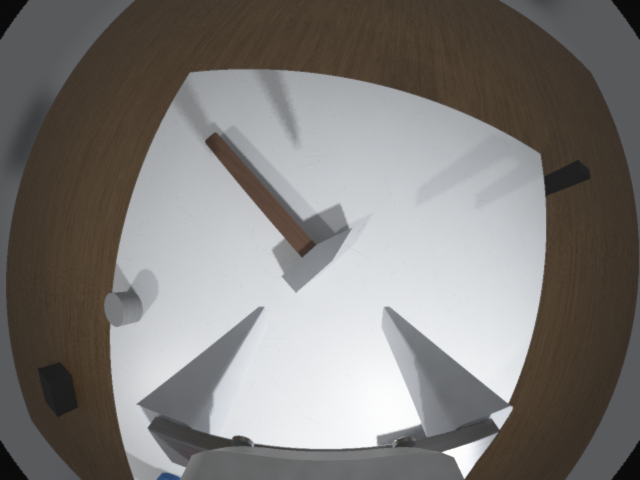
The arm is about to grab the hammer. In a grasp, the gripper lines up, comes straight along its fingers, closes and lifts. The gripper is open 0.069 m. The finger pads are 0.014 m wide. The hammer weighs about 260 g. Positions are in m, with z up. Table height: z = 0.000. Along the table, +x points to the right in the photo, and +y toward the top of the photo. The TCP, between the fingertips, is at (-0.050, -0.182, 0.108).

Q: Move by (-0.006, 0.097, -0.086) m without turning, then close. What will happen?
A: The fingers miss it, and close on air.

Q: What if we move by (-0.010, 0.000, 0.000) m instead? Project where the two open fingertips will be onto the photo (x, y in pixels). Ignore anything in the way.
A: (250, 315) and (365, 317)

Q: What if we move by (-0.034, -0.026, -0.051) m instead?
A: (243, 332) and (325, 336)

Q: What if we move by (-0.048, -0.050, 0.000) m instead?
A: (203, 379) and (302, 391)

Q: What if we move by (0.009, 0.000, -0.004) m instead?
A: (282, 316) and (395, 314)
